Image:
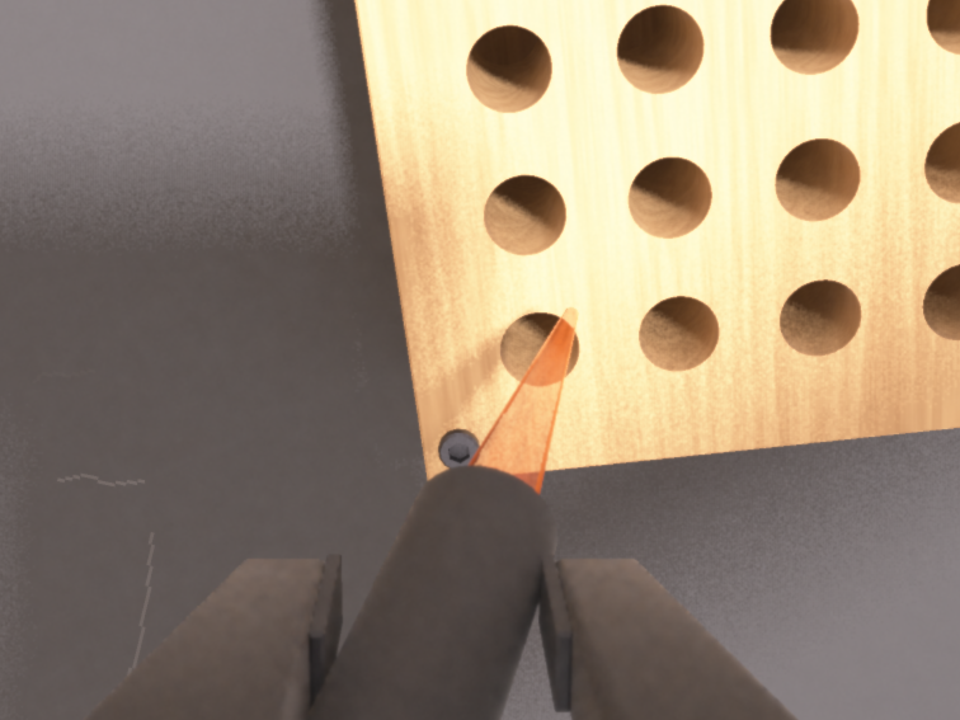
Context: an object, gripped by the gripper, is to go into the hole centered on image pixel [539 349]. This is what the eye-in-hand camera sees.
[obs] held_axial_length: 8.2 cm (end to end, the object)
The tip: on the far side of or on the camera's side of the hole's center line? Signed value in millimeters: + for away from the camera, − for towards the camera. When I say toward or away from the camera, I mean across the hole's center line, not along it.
-11.9
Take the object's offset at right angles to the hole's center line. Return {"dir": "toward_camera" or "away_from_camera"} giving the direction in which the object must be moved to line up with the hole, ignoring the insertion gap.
{"dir": "away_from_camera"}
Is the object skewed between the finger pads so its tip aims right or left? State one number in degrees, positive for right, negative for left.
15.5
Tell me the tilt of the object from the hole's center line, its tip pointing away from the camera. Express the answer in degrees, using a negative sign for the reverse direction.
-6.1
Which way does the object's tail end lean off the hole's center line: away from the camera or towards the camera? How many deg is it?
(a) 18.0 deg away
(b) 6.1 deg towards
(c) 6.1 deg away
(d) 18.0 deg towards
c
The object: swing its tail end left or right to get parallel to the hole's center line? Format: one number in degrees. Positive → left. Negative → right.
-14.9
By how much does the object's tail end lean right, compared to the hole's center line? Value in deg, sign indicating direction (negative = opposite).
-14.9
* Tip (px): [571, 313]
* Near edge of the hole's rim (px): [534, 312]
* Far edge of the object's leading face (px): [572, 319]
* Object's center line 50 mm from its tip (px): [474, 552]
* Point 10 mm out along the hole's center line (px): [542, 375]
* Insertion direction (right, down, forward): [0.03, -0.38, 0.92]
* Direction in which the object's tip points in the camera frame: [0.27, -0.50, 0.82]
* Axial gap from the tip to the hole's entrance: 20.6 mm
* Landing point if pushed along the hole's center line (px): [562, 266]
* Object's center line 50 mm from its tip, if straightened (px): [606, 494]
